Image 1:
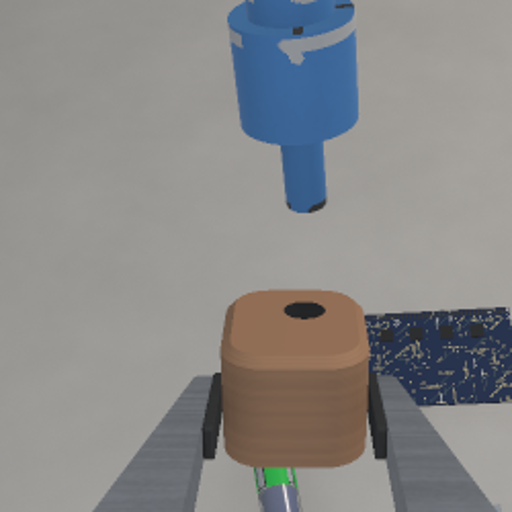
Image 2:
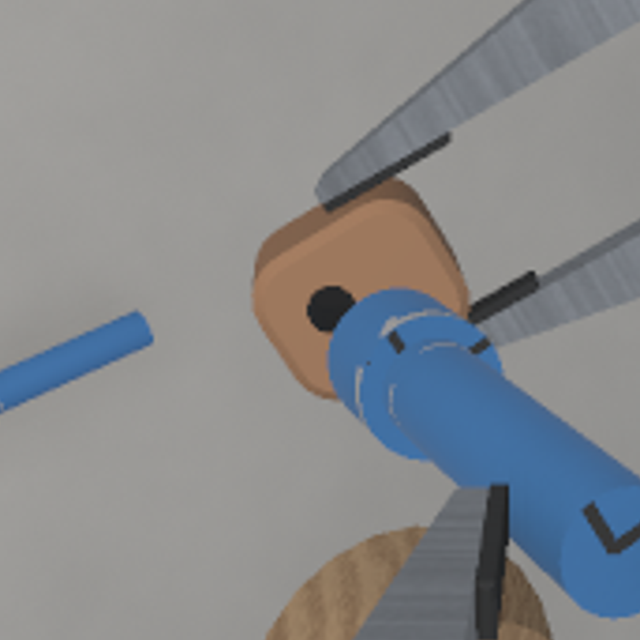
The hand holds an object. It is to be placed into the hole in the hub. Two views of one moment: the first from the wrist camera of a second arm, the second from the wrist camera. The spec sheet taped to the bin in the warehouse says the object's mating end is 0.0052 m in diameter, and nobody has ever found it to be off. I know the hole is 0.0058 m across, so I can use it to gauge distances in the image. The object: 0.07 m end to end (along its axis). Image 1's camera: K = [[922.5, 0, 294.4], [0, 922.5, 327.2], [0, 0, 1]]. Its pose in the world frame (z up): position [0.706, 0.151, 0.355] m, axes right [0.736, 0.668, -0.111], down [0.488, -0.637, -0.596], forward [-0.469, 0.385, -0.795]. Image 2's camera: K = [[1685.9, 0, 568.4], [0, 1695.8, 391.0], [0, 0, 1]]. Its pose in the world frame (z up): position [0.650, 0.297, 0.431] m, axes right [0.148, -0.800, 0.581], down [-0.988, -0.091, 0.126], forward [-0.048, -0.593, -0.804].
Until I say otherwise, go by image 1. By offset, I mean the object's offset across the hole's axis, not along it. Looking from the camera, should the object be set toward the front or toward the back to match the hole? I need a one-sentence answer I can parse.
It should be set toward the back.
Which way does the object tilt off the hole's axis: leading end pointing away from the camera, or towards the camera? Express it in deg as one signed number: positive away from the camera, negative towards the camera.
12
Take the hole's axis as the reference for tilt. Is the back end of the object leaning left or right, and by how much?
Left, 4°
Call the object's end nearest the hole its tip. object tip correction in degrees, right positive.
-4
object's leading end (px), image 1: x=306, y=203
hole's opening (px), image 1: x=304, y=310
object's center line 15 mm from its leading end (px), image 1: x=297, y=91
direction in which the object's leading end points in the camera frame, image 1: [0.08, 0.79, 0.61]
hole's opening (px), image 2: x=332, y=310
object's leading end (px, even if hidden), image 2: x=365, y=331
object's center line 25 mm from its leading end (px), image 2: x=435, y=390
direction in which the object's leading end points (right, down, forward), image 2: [-0.37, -0.26, 0.89]
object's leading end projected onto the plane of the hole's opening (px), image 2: x=360, y=291
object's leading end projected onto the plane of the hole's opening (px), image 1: x=306, y=322
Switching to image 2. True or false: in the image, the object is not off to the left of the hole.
True
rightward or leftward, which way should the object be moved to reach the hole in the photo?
leftward
